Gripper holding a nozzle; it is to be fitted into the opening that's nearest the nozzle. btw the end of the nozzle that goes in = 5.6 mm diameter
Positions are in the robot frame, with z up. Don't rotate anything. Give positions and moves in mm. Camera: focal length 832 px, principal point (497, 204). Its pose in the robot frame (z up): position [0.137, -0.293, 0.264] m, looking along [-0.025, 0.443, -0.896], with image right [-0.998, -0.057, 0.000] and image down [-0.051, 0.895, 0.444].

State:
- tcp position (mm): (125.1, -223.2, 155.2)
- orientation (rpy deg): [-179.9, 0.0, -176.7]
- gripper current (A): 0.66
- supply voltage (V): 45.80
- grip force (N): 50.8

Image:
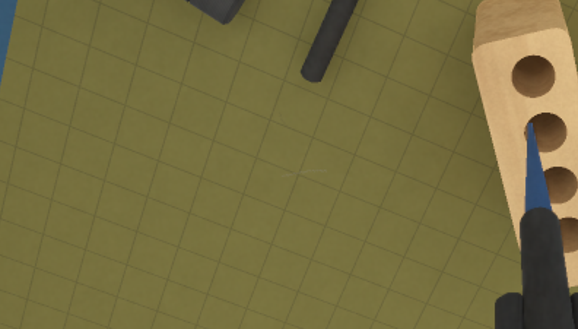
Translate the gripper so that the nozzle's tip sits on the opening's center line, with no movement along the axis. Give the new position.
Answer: (123.4, -225.7, 155.2)
